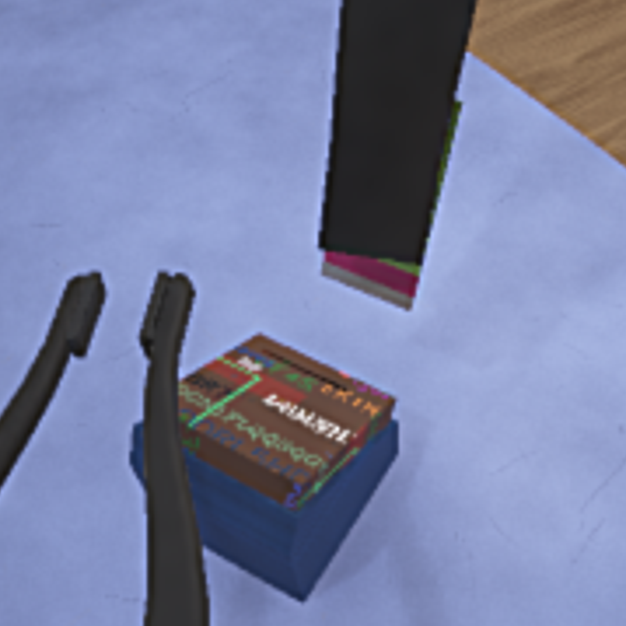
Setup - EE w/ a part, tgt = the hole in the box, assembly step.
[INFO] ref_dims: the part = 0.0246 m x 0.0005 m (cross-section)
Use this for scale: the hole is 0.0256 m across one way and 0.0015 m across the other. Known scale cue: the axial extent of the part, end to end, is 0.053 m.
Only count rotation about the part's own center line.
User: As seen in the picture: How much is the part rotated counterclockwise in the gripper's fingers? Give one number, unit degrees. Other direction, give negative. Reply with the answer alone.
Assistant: -20
